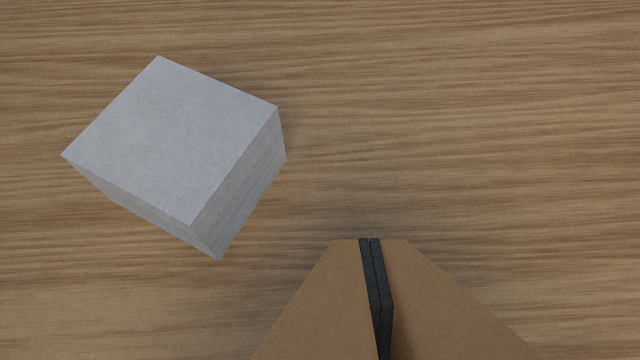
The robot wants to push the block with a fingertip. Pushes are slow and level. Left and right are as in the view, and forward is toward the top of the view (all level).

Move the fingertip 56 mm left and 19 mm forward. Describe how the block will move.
It slides, and turns clockwise by about 35° (seen from above).

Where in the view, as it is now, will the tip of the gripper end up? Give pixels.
[157, 198]

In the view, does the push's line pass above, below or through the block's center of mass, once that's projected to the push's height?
Below it

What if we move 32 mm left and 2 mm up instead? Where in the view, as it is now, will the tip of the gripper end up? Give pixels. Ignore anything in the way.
[237, 263]

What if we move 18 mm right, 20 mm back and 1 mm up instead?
[456, 354]

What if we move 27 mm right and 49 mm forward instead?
[446, 107]

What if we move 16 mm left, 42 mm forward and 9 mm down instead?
[307, 143]

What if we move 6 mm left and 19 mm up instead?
[347, 240]
